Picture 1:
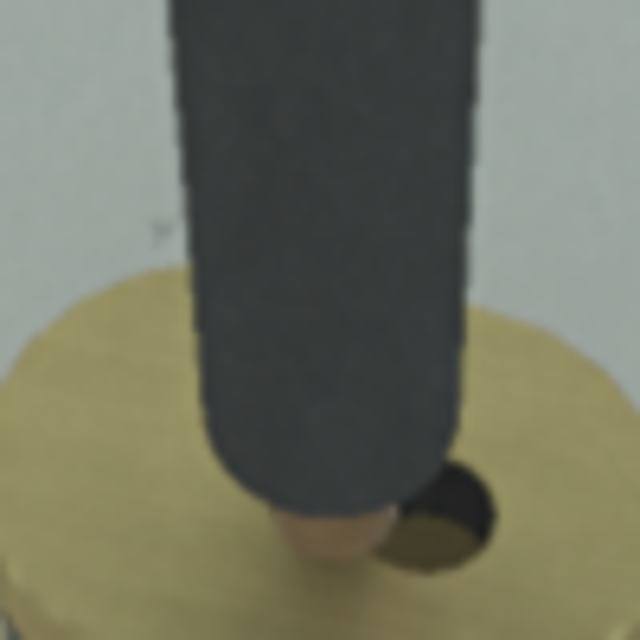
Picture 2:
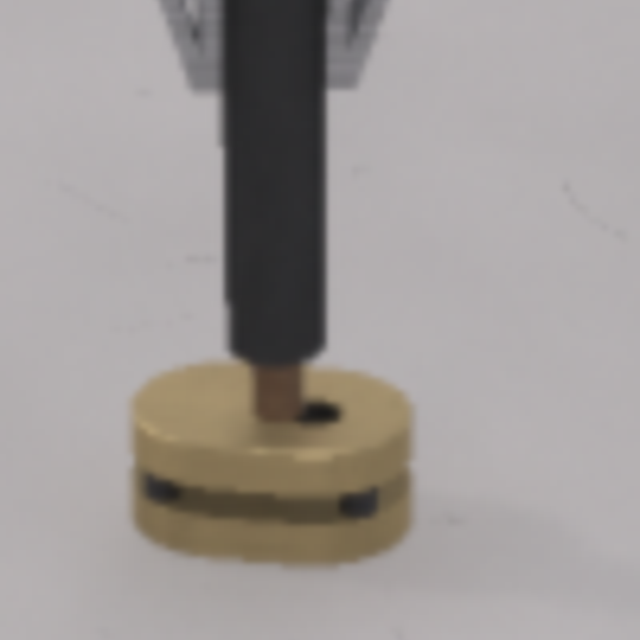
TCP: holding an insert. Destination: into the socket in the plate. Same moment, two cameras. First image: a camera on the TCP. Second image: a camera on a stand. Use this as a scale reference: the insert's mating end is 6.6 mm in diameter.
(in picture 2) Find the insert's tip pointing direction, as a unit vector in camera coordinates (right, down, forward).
[0.00, 0.85, 0.52]
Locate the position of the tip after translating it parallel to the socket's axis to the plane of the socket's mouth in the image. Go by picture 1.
(333,511)
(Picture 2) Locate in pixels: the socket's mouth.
(314,413)
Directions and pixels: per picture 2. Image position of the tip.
(277,411)
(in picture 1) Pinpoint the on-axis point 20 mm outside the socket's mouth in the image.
(437,270)
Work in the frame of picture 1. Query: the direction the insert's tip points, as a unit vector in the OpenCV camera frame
[0.01, 0.64, 0.76]
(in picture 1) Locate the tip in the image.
(333,506)
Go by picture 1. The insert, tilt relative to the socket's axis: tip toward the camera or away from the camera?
away
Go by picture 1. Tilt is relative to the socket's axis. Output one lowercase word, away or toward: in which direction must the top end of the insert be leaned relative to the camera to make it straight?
away
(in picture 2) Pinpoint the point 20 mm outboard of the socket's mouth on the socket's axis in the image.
(314,271)
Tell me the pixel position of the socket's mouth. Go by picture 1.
(425,512)
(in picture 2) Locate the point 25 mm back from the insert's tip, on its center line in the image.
(275,239)
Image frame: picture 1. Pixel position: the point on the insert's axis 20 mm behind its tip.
(329,290)
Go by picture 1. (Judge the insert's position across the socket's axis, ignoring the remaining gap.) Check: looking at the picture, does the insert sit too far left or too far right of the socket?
Too far left
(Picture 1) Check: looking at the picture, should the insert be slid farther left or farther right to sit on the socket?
Farther right
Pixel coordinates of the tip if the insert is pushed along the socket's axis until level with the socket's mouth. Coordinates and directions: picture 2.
(277,414)
